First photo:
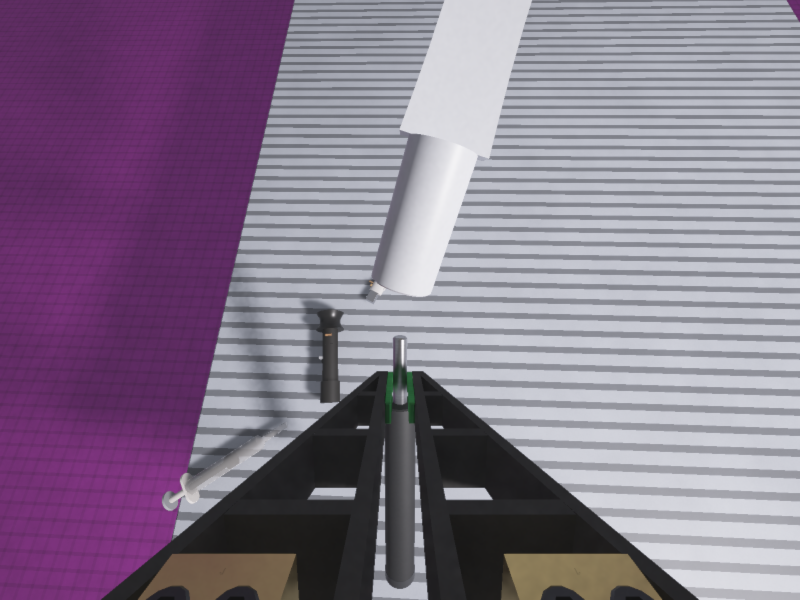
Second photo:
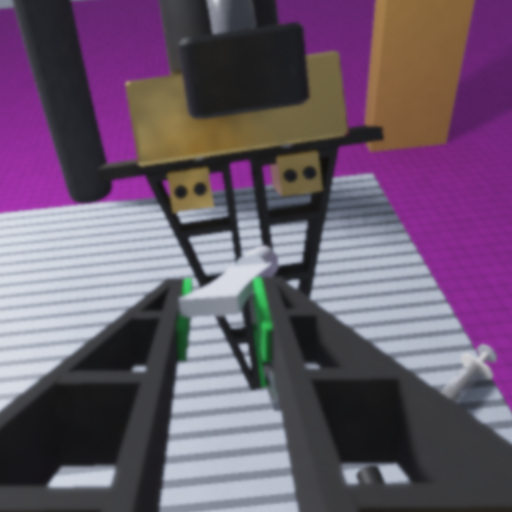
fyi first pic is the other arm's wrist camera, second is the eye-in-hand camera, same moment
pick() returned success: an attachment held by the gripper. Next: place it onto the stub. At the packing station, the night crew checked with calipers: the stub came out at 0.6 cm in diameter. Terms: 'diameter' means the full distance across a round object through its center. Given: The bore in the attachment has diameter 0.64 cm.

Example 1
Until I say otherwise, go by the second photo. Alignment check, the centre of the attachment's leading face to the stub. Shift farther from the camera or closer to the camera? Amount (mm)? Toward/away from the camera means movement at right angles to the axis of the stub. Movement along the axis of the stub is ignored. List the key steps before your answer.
The second photo: leading end at (263, 261), stub at (278, 406)
The first photo: leading end at (400, 284), stub at (399, 336)
Let g be the gap along the axis, d the offset away from the second photo's camera, and s the offset to the right in the second photo
s ≈ 11.9 mm
In the second photo it looks -43.8 mm out along the axis: 0.54 g + 0.84 d - 0.04 s = -43.8
In the first photo it looks 8.7 mm out along the axis: 0.96 g + 0.27 d - 0.05 s = 8.7
Solving: g = 29.5 mm, d = -70.6 mm
=> farther, 70.6 mm
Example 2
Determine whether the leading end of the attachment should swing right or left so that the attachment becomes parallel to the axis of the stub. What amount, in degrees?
left, 14°
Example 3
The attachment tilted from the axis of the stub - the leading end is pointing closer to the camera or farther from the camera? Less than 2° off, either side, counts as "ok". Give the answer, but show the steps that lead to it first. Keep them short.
Leading end at (263, 261)
50 mm back along its center line: (228, 290)
If it were straight, that would be at (290, 321)
The difference has a component of 44.1 px closer to the camera
At about 3.93 px/mm, that's 44.1 / 3.93 = 11.2 mm
Its back end leans asin(11.2 / 50) = 13° that way, so its leading end points farther from the camera
=> farther
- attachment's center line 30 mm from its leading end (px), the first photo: (462, 81)
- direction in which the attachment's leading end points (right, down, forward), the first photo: [-0.28, 0.90, 0.33]
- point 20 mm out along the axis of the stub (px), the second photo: (286, 437)
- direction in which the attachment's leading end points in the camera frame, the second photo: [0.28, 0.05, 0.96]
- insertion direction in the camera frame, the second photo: [-0.02, -0.09, 1.00]
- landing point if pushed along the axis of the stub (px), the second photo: (254, 240)
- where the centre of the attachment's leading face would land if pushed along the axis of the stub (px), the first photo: (400, 443)
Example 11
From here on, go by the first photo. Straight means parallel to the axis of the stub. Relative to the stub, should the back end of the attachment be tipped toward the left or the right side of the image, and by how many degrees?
Toward the left side, 16 degrees
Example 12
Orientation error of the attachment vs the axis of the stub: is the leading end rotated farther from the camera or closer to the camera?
farther
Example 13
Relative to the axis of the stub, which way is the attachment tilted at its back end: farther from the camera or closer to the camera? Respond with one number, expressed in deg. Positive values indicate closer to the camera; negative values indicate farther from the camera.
11
